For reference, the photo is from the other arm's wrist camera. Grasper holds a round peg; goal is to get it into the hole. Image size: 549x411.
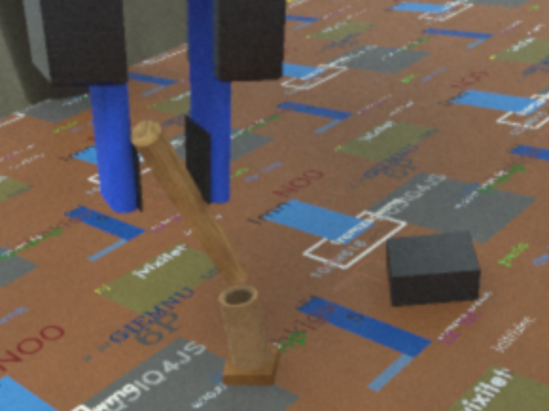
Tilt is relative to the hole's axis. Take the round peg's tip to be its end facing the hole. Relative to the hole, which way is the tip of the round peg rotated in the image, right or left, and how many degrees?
Right, 13.1 degrees
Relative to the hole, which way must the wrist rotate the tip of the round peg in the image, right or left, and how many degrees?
Left, 13.1 degrees
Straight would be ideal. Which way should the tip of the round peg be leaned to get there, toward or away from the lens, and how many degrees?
Toward the lens, 24.3°
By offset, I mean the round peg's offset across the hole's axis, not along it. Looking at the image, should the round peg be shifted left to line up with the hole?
Yes
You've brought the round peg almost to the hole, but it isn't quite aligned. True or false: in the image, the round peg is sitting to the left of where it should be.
False
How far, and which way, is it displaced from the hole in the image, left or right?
1 mm right
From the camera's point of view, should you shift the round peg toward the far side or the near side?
The far side
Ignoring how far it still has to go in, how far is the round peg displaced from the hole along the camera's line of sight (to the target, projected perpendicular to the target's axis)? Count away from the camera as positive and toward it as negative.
-3 mm
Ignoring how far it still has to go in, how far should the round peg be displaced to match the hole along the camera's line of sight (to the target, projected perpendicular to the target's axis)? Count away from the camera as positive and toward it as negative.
+3 mm
